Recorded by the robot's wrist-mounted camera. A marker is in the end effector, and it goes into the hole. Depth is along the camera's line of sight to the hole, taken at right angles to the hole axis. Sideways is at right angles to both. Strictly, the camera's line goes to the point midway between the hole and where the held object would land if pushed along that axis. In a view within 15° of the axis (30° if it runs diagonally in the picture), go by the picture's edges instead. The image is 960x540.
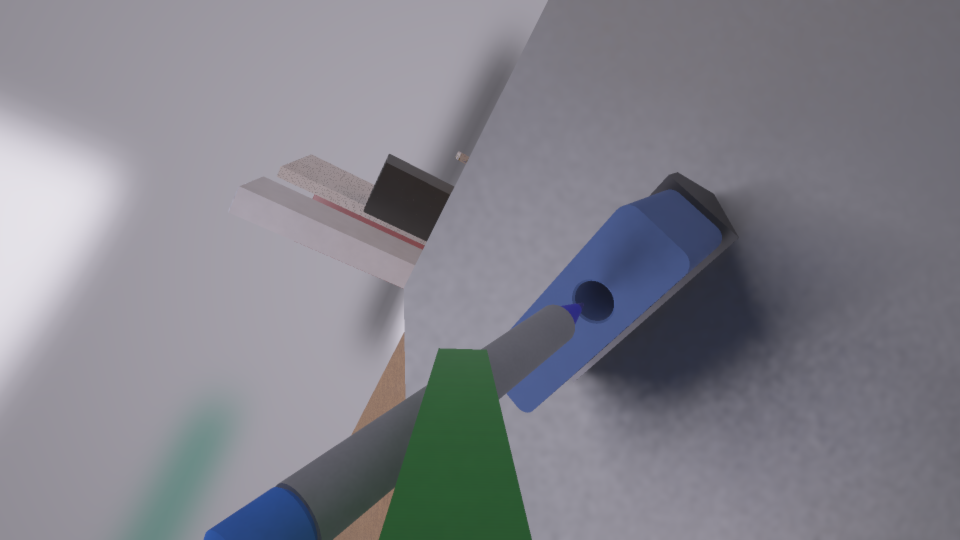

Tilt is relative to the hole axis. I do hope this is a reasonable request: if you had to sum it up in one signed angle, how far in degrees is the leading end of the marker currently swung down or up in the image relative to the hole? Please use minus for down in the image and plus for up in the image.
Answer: +1.8°
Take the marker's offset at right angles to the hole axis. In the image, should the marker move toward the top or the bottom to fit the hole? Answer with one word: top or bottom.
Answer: bottom
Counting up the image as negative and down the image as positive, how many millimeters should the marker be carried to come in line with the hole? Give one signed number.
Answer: +1.2 mm
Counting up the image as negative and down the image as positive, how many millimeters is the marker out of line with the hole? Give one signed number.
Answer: -1.2 mm
